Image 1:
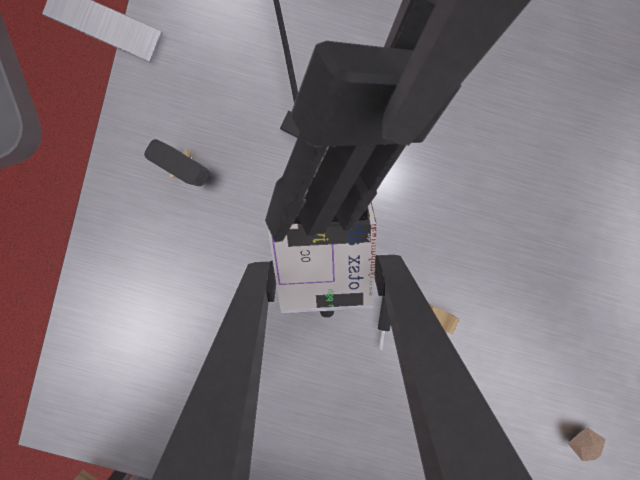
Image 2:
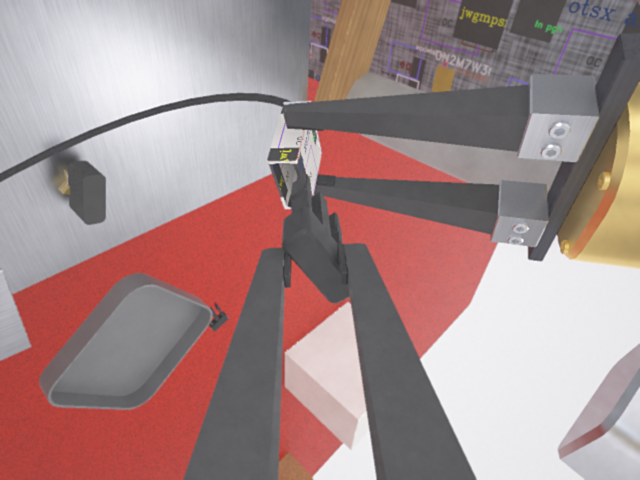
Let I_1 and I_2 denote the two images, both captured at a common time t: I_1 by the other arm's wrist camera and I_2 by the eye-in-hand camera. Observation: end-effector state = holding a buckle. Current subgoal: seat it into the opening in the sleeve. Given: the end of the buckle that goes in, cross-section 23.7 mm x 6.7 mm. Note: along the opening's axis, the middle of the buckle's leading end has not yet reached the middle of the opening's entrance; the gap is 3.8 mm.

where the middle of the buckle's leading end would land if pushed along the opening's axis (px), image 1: (310, 237)

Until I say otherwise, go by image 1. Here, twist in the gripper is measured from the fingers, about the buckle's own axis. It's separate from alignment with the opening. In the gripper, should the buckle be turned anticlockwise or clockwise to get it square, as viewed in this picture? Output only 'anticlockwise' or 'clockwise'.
clockwise

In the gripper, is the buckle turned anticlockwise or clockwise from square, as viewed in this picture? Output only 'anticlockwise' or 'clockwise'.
anticlockwise
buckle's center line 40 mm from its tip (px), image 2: (320, 262)

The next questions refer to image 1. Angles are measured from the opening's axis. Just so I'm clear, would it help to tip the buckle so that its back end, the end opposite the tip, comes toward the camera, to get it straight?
No
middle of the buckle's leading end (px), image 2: (315, 200)

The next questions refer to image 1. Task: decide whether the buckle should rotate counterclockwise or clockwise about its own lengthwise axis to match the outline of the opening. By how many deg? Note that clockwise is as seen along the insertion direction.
clockwise, 26°

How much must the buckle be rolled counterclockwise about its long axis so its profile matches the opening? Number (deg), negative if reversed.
-26

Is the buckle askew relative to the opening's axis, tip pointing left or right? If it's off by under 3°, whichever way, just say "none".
left

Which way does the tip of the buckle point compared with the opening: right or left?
Left
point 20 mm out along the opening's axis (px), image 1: (317, 143)
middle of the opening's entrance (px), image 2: (289, 186)
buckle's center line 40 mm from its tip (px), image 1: (385, 81)
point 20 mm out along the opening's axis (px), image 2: (279, 230)
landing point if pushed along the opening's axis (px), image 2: (317, 192)

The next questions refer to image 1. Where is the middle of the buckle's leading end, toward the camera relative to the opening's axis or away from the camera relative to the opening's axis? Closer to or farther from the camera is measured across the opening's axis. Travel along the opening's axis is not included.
toward

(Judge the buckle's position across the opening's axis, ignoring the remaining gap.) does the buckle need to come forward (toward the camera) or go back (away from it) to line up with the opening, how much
back, 10.0 mm
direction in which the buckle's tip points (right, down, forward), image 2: [-0.04, -0.54, 0.84]
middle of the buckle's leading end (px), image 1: (309, 224)

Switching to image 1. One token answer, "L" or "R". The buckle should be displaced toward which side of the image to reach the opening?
R
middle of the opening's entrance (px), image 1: (321, 213)
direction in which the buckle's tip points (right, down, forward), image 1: [-0.34, 0.58, 0.74]
